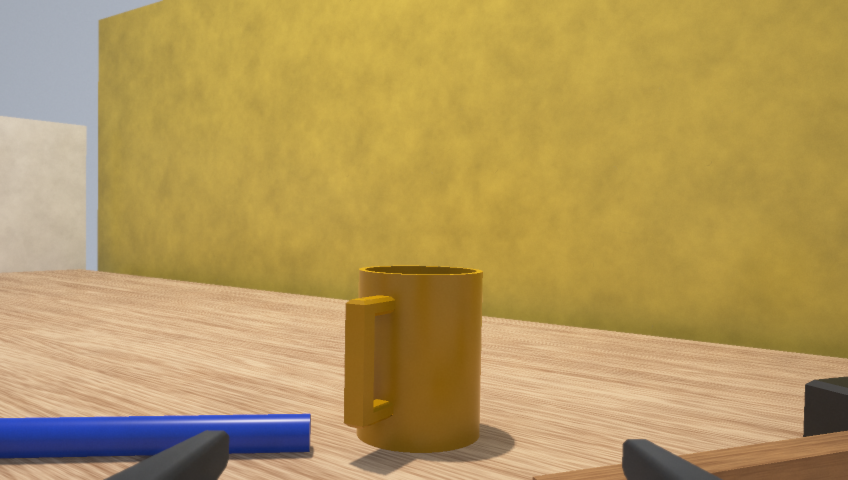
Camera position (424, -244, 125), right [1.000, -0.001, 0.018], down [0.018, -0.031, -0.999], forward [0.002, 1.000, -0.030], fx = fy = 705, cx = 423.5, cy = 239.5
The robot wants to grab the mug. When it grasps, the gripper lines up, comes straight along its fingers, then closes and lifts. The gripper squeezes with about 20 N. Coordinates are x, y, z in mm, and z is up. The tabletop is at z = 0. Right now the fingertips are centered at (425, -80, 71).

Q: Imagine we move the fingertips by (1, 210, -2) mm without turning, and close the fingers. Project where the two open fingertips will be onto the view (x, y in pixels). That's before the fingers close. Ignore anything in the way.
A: (338, 323) and (511, 326)

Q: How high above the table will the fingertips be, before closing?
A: 69 mm

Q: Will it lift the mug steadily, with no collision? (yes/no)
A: yes

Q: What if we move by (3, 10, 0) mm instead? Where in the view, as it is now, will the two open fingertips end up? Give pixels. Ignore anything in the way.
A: (252, 434) and (623, 441)

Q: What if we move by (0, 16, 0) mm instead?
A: (245, 427) and (605, 435)
